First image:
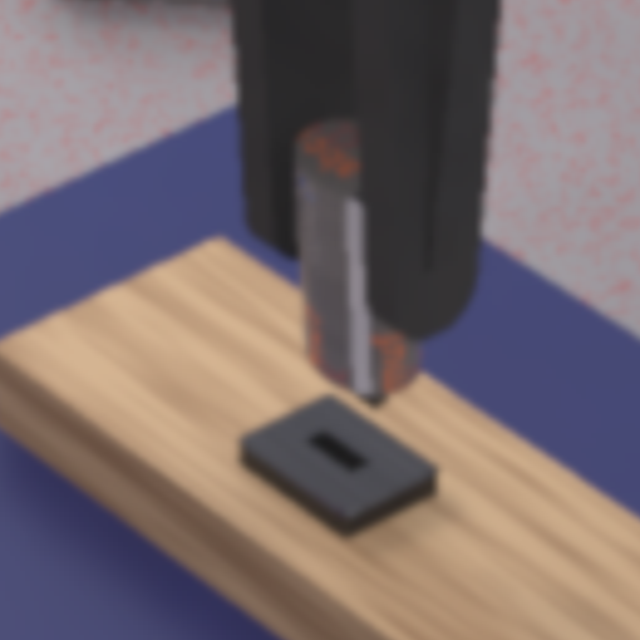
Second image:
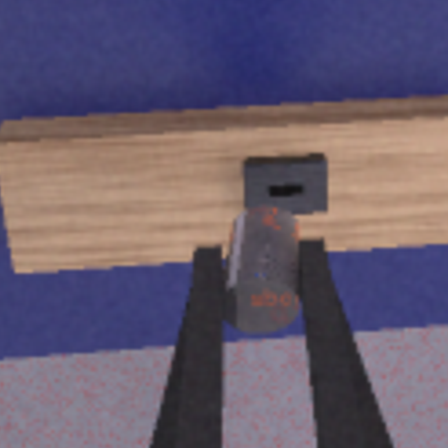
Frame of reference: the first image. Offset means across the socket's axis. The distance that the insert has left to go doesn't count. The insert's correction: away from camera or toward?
Away from the camera.
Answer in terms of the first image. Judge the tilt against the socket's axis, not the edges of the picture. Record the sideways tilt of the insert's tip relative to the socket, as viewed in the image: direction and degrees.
Right, 2°
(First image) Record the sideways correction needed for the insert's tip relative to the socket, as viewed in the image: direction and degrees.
Left, 2°
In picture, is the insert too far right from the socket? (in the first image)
Yes
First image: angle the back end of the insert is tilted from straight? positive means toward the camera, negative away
+7°
